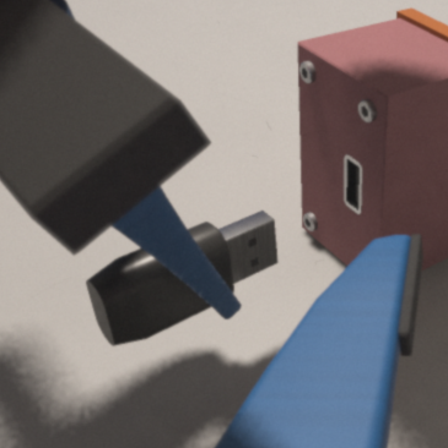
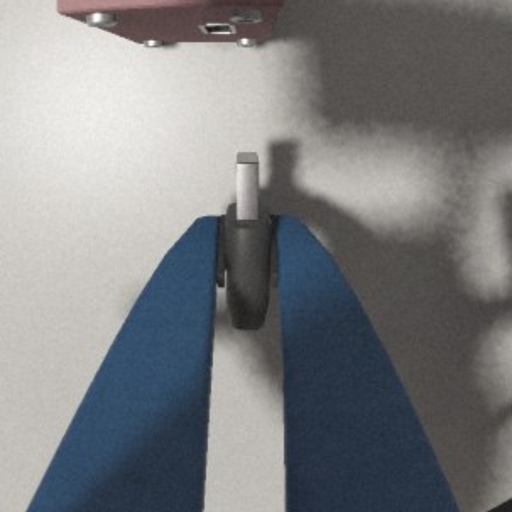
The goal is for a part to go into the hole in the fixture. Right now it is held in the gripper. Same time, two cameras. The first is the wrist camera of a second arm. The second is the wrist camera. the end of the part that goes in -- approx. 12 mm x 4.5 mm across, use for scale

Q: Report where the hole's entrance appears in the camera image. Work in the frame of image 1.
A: (352,184)
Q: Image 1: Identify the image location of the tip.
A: (271,236)
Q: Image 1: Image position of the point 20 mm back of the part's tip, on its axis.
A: (184,275)
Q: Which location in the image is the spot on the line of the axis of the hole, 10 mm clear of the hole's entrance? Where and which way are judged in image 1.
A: (317,198)
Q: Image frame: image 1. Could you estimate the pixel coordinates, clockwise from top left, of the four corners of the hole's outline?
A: (347,157), (359,167), (358,211), (346,201)
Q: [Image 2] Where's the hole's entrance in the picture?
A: (218,29)
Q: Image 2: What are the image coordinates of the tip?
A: (247,156)
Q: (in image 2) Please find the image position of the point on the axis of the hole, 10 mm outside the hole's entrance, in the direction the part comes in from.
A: (218,78)
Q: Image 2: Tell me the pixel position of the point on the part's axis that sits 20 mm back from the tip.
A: (247,247)
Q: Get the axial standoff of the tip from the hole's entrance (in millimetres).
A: 26.1
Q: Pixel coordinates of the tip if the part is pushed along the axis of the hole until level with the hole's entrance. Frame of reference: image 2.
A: (248,29)
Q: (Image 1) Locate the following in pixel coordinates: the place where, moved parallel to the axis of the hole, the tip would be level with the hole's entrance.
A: (368,197)
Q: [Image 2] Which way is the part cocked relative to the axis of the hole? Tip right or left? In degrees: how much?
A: 1° left
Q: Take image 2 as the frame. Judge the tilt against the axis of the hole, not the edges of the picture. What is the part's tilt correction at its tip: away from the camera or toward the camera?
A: The tip needs 2° away from the camera.
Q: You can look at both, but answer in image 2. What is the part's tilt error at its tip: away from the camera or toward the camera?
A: The tip is off by 2° toward the camera.
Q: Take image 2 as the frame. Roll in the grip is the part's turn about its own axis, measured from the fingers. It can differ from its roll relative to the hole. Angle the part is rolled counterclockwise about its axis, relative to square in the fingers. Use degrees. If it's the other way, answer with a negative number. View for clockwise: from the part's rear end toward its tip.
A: 0
